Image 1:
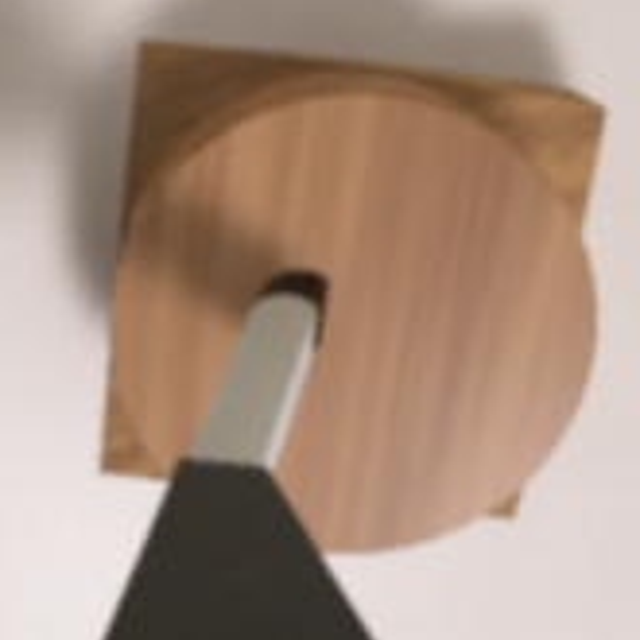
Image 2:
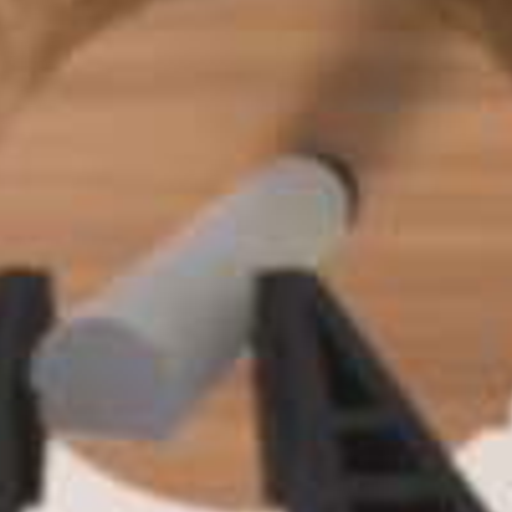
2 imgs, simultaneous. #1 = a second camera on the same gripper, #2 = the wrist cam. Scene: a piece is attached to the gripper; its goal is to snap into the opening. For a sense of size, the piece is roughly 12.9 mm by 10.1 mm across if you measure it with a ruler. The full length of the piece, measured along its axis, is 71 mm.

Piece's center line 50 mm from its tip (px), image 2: (177, 322)

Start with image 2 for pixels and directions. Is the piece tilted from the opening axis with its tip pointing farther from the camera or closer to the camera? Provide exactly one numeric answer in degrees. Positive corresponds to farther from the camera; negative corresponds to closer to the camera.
16.2
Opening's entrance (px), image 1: (299, 310)

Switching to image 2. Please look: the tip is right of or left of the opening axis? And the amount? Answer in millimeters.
Left, 1 mm

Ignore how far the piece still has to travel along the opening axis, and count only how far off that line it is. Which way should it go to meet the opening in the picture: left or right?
Right
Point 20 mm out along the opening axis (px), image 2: (321, 278)
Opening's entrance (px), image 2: (306, 201)

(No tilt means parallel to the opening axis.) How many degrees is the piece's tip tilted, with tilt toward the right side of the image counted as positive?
14.5°

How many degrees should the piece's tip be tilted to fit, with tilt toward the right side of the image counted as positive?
-14.5°
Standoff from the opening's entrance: 5 mm
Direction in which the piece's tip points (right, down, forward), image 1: [0.26, -0.68, 0.69]
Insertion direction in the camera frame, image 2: [0.00, -0.46, 0.89]
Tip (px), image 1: (289, 330)
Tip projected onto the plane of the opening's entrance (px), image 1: (287, 320)
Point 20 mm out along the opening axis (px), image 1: (307, 355)
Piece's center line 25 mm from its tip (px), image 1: (250, 434)
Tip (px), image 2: (296, 207)
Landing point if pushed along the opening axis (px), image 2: (293, 189)

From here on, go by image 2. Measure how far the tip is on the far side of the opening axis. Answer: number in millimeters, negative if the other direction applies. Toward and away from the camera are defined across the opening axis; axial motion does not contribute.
-2
